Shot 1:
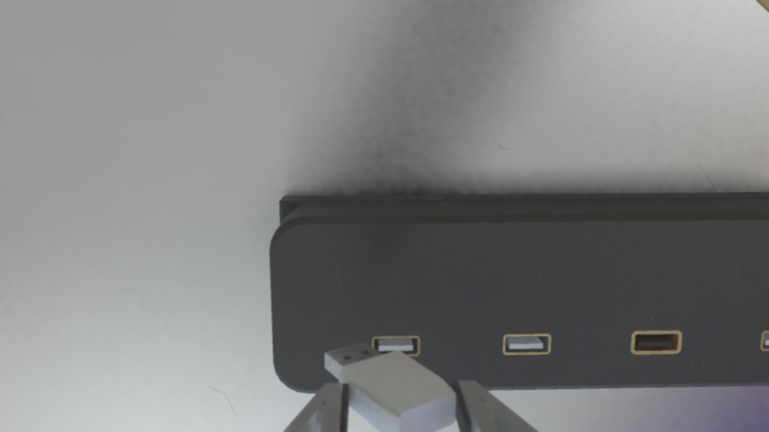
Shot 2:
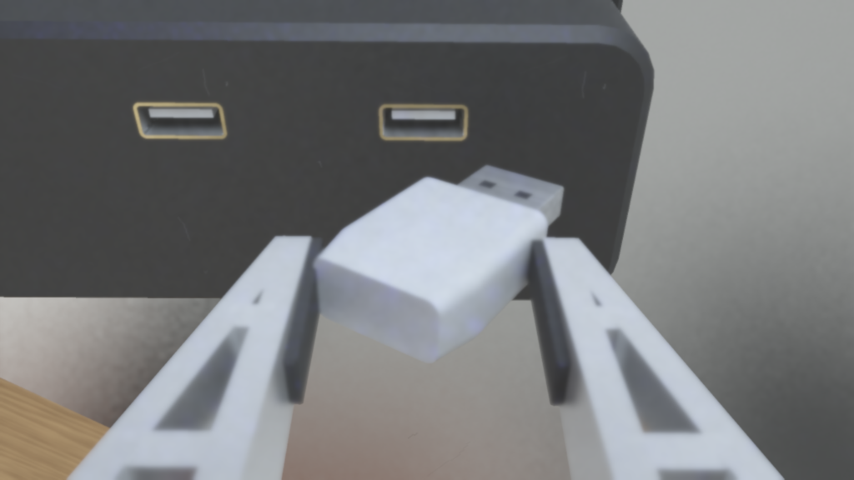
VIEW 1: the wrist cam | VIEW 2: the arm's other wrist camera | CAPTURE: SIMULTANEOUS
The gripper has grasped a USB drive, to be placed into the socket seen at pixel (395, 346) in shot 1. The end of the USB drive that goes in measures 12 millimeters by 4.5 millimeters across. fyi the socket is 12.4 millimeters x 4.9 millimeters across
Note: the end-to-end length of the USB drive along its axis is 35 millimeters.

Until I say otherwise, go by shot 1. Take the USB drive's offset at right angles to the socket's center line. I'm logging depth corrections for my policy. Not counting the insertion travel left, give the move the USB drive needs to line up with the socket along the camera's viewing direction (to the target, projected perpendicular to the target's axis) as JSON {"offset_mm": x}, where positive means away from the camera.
{"offset_mm": 3.6}
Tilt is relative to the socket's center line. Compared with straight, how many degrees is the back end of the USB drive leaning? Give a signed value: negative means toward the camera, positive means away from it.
+7°
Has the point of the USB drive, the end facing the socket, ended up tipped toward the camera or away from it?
Toward the camera
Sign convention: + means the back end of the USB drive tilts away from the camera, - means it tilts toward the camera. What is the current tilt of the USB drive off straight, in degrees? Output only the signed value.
+7
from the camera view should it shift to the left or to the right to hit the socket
to the right
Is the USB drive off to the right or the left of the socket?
It's off to the left.
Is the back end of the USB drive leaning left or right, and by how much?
Right, 33°
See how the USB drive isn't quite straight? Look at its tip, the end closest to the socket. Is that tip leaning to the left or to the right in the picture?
Left
